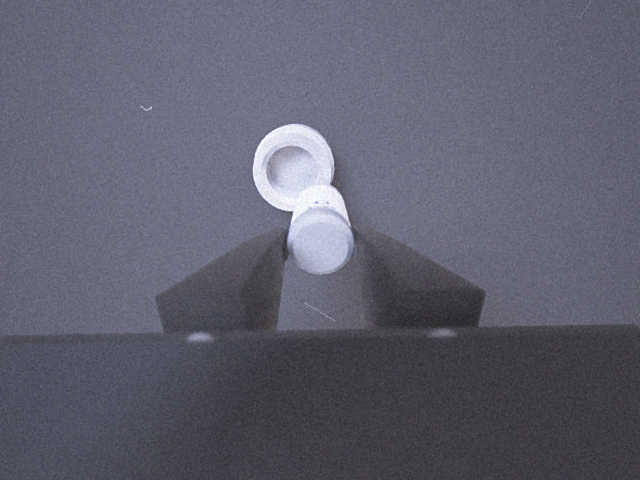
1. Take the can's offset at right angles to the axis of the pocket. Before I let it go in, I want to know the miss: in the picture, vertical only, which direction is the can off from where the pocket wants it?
Down

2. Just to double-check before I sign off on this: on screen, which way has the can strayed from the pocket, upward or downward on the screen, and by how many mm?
Downward, 13.8 mm

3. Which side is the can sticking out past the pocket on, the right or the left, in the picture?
right

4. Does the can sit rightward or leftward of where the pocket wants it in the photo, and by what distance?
Rightward, 11.8 mm

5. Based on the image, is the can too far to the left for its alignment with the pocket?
No
